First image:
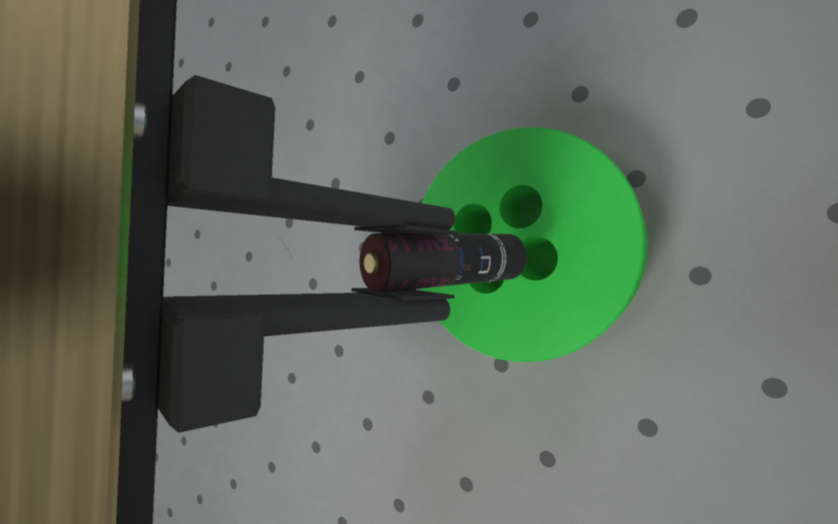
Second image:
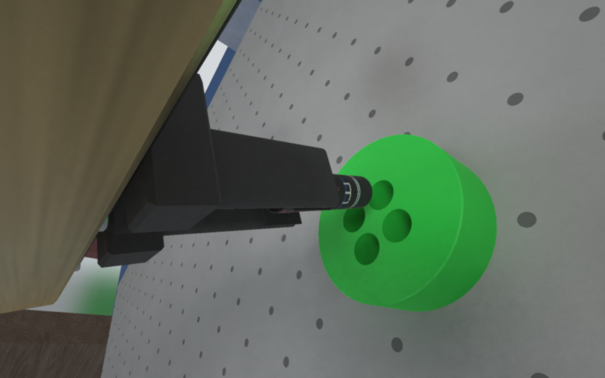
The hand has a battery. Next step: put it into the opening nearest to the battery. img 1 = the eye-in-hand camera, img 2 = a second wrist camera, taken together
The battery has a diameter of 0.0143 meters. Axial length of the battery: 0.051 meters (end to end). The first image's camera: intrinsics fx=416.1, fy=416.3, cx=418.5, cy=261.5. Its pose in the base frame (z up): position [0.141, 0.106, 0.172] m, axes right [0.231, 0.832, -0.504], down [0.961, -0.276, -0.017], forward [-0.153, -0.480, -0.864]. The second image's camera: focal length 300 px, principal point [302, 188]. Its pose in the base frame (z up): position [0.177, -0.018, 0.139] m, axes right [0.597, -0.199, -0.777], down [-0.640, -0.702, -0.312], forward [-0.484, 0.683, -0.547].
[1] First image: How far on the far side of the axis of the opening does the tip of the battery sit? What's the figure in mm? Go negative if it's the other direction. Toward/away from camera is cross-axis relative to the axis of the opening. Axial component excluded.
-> 4

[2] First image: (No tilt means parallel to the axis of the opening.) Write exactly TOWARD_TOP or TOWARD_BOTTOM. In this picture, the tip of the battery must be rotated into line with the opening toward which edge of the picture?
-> TOWARD_BOTTOM

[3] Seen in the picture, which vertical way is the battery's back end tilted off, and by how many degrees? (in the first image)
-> Down, 5°

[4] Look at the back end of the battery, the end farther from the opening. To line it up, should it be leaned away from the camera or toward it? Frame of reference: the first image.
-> Toward it

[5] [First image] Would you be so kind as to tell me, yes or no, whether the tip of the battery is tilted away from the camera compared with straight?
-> No
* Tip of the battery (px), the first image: [508, 256]
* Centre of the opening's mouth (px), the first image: [535, 258]
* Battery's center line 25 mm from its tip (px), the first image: [450, 259]
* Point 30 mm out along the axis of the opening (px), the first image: [506, 255]
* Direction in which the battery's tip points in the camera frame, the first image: [0.78, -0.04, 0.63]
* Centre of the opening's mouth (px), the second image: [380, 194]
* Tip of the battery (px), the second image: [358, 192]
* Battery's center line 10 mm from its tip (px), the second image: [345, 191]
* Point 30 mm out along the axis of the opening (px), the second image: [335, 173]
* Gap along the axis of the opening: 16 mm
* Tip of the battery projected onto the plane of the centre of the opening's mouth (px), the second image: [381, 202]
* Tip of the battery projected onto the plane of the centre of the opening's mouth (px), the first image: [523, 257]
